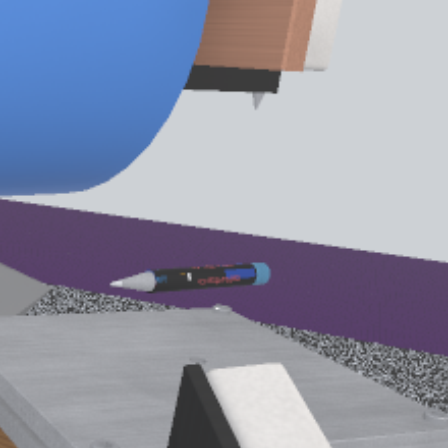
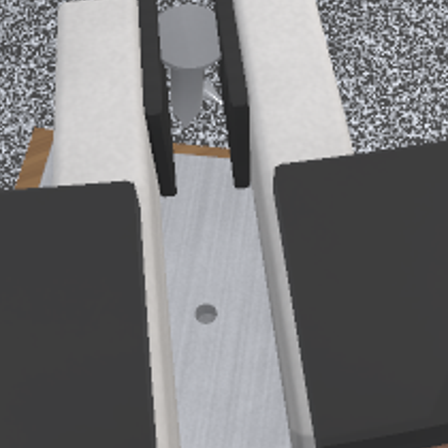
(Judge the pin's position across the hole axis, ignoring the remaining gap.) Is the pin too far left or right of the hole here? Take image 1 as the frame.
right
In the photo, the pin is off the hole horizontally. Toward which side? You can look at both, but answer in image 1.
The right side
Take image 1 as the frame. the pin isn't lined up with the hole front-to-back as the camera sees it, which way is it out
back, away from the camera
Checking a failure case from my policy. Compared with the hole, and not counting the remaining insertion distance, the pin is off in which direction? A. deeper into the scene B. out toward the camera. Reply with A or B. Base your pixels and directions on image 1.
A
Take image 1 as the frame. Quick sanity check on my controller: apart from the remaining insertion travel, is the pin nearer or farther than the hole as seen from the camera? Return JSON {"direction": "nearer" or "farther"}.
{"direction": "farther"}
